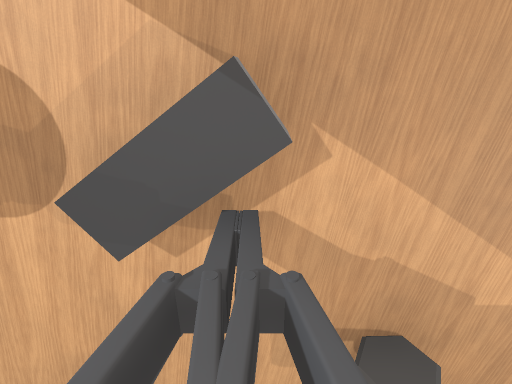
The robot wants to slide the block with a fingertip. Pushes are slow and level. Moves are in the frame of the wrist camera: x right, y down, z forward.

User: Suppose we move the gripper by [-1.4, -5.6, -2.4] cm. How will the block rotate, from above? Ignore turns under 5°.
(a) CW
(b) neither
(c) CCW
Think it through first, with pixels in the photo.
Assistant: The push goes from [240, 227] to [206, 112].
In the photo, it goes mostly up.
The center of mass is at [175, 164].
The push's line passes right of the center of mass.
Pushing up, right of the center of mass, turns it counterclockwise.
Answer: c

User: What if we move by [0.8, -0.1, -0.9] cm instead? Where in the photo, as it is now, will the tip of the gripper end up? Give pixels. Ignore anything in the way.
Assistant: [256, 227]

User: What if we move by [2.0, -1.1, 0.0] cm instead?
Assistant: [278, 206]
